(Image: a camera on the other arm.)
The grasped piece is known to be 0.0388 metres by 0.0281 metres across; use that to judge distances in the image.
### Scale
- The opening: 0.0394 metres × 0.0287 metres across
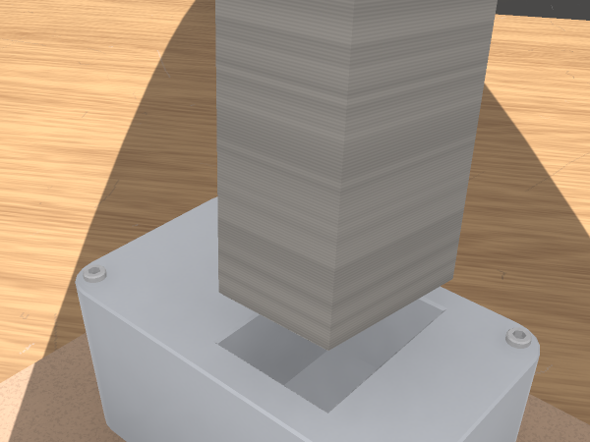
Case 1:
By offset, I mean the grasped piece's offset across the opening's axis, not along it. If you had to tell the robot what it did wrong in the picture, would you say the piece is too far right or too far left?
I'd say it's too far right.

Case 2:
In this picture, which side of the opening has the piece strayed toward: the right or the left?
It has strayed toward the right.

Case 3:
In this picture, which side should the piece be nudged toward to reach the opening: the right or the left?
It should be nudged toward the left.

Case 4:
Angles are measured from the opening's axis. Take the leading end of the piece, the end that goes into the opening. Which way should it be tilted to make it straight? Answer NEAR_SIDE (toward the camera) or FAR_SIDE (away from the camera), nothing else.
FAR_SIDE

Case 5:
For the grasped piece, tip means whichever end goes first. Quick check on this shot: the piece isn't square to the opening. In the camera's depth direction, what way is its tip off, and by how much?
Toward the camera, 8.9°

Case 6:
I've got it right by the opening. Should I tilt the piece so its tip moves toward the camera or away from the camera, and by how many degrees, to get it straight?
Tip away from the camera, 8.9°

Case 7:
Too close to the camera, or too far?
Too close.

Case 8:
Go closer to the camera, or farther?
Farther.

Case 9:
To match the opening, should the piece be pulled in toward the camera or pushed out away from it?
Pushed out

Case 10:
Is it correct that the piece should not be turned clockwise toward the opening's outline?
Yes

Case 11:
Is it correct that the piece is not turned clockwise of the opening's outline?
No

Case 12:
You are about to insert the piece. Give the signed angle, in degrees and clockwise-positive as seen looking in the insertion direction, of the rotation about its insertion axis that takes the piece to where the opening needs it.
-2.2°
